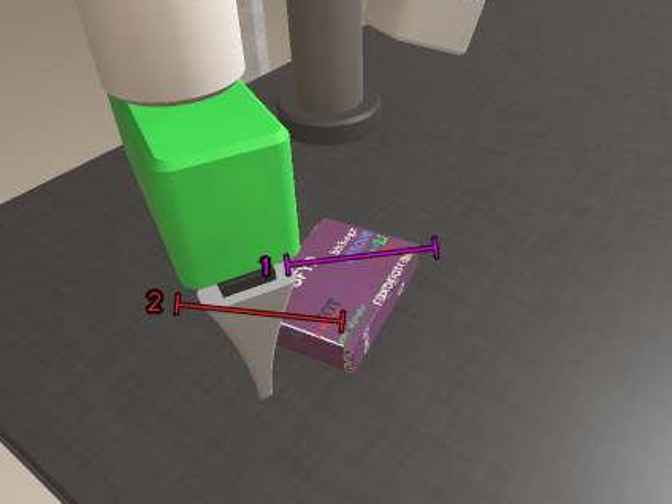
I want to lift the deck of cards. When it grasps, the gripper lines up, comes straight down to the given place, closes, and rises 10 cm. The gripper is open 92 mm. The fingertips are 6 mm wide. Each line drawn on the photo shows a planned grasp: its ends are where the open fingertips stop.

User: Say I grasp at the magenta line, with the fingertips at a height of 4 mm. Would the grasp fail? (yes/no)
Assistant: yes
